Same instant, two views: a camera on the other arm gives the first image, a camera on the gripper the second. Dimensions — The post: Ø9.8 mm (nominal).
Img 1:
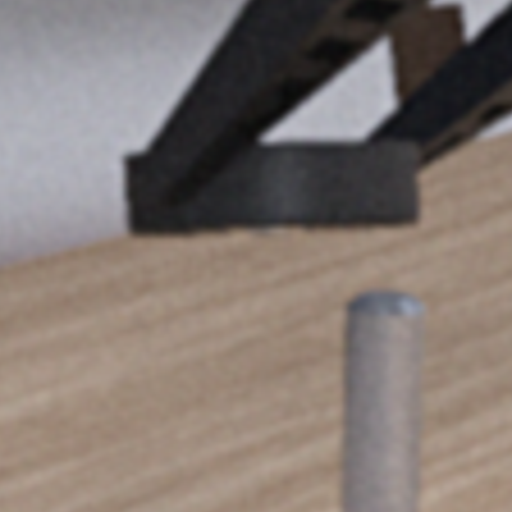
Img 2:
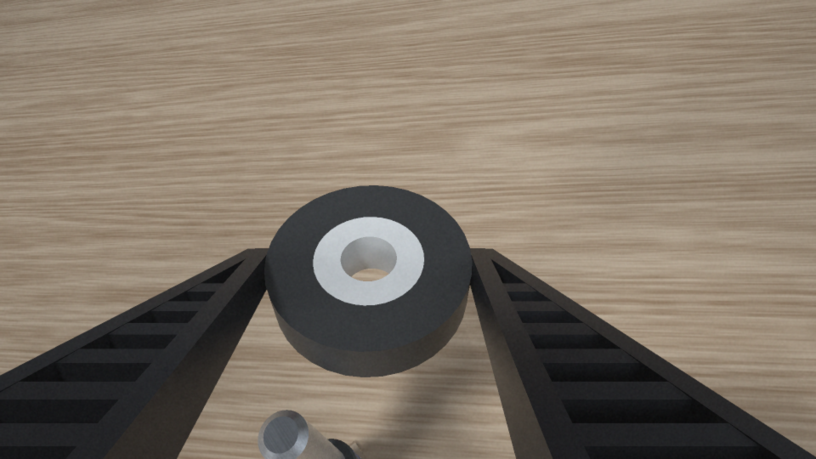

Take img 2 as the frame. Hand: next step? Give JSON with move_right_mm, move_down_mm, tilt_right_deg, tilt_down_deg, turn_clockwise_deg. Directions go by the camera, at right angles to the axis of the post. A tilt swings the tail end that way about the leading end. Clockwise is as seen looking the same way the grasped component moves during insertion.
{"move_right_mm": -16.7, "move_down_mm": 27.4, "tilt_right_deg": -6, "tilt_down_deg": 8, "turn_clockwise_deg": 0}
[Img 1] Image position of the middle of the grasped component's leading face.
(274, 231)
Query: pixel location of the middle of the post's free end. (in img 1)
(385, 295)
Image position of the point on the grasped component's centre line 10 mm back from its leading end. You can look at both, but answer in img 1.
(270, 155)
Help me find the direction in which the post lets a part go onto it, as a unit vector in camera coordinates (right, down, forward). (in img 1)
[-0.03, 0.96, 0.27]
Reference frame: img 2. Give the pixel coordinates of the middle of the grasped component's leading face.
(371, 289)
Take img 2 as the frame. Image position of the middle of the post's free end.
(280, 434)
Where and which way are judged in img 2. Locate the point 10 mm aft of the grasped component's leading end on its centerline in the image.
(368, 260)
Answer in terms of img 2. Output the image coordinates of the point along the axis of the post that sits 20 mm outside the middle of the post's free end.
(242, 407)
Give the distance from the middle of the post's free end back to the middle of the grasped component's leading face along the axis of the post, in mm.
3.4 mm
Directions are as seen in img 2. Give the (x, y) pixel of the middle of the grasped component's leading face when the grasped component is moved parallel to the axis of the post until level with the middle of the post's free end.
(373, 296)
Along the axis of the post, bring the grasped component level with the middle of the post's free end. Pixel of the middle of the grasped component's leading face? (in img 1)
(274, 256)
